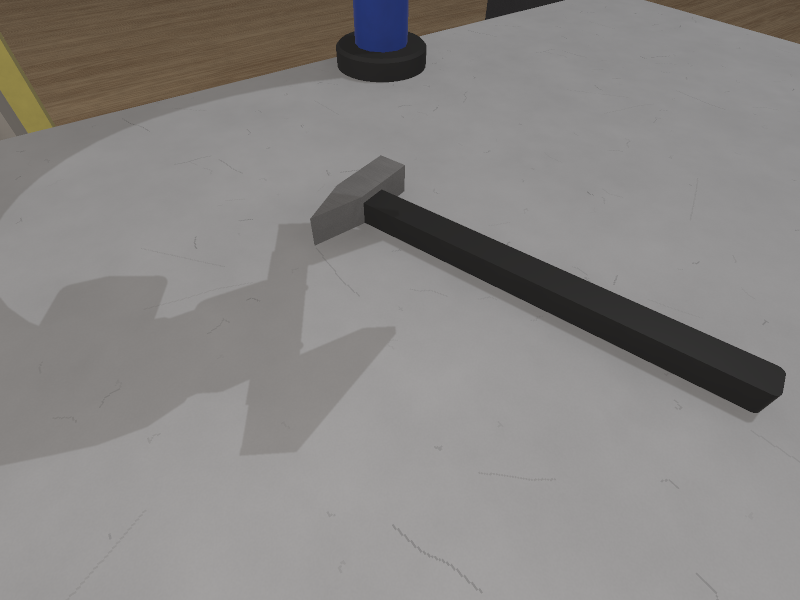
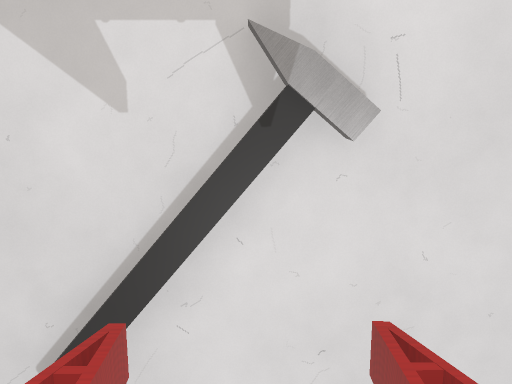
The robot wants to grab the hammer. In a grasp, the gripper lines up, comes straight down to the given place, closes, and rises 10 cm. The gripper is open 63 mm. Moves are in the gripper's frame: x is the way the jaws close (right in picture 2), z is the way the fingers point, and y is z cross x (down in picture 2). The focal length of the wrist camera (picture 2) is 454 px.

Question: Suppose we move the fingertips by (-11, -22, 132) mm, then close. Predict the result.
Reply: It's held firmly, and lifts cleanly.
